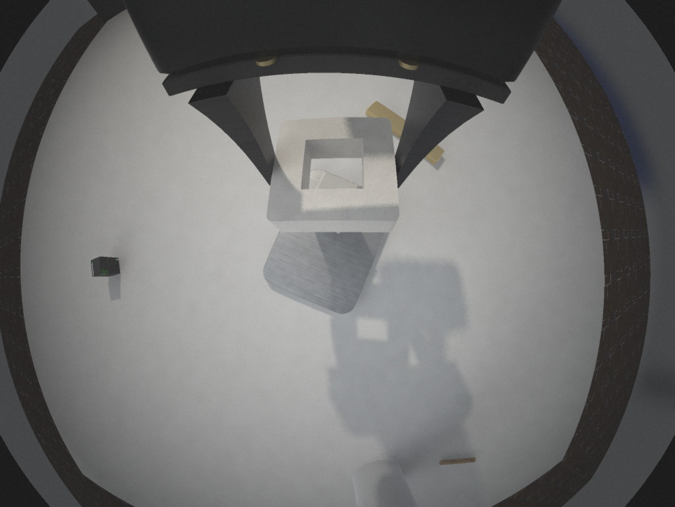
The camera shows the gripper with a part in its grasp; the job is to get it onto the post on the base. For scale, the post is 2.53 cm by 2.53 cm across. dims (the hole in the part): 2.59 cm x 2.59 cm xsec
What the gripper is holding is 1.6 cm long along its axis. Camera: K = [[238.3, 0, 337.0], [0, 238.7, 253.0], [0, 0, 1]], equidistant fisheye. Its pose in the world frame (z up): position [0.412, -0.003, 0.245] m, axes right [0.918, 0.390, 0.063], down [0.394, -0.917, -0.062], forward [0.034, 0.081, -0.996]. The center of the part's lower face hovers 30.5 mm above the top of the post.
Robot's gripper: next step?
Swing the part's tail end 8° right and 6° closer to the camera, pivoting on its bottom. Twist it 22° clockwise, as seen from its tail end. Shift the part 0.5 mm right and 2.4 mm farther from the camera. Then push it straight on.
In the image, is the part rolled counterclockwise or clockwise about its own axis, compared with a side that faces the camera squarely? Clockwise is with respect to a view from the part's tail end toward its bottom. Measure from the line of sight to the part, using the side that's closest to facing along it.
clockwise
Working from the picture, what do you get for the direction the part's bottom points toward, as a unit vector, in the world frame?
[0.16, -0.07, -0.98]
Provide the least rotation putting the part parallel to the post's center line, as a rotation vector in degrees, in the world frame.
[4, 9, 0]
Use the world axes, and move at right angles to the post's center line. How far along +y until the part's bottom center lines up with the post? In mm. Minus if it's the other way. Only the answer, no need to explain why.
2.5
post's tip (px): (334, 194)
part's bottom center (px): (335, 180)
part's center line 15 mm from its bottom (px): (333, 163)
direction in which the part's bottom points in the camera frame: [0.06, 0.19, 0.98]
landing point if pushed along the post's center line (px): (332, 197)
